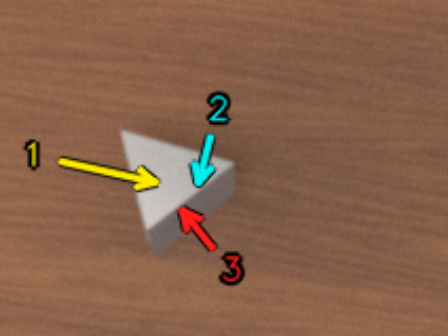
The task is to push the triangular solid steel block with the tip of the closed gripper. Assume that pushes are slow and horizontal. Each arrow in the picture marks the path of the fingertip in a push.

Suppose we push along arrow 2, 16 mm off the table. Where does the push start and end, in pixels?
From (210, 137) to (198, 182)

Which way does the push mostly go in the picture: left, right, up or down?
down

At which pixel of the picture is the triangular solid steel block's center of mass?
(169, 188)

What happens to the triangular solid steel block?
It slides, and turns clockwise by about 25° (seen from above).
